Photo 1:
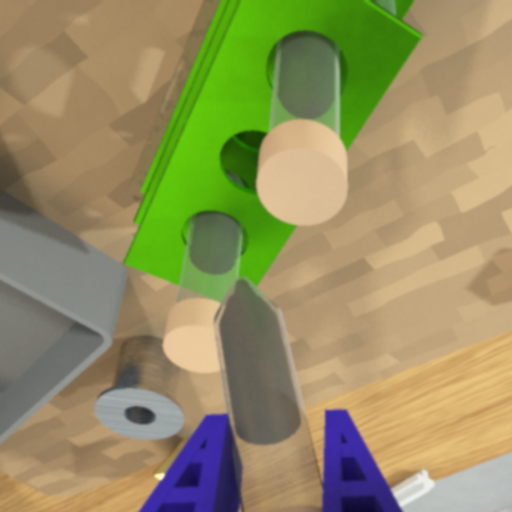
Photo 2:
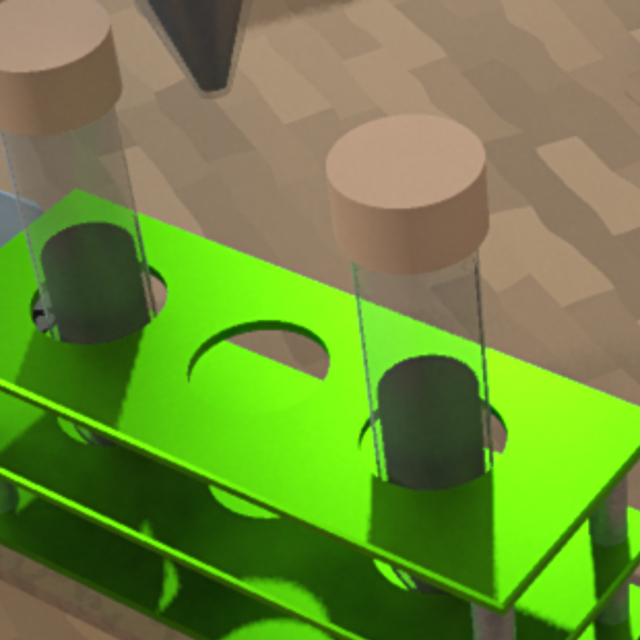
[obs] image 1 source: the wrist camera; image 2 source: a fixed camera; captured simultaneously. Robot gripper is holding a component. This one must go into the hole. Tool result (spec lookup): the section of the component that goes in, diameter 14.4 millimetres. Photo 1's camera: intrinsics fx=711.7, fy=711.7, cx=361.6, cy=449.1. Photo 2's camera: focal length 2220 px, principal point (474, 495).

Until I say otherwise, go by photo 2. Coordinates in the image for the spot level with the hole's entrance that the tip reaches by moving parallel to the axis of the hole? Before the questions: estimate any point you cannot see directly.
(261, 370)

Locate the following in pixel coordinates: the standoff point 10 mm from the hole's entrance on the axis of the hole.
(248, 304)

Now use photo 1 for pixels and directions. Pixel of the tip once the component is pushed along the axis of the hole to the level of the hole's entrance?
(252, 165)

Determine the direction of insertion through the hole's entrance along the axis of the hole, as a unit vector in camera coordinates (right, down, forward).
[-0.02, -0.83, 0.55]

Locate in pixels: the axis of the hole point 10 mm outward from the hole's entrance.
(253, 189)

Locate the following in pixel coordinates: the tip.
(240, 282)

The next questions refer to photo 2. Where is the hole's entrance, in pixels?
(258, 366)

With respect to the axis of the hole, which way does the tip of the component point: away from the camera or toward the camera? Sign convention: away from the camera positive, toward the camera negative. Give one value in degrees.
-12

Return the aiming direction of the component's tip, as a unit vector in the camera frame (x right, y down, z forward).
[0.11, 0.84, 0.53]

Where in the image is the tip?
(214, 93)

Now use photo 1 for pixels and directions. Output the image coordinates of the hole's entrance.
(256, 163)

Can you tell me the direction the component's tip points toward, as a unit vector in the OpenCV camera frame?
[-0.23, -0.78, 0.59]

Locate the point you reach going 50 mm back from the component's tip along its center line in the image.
(276, 464)

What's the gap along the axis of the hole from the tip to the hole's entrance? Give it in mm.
41.5 mm

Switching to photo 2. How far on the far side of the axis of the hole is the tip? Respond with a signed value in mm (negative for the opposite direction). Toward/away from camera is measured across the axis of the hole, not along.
-1.0

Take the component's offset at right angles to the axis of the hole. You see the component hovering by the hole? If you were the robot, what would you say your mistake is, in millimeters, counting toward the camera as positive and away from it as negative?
+1.0 mm

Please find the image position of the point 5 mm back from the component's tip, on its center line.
(207, 51)
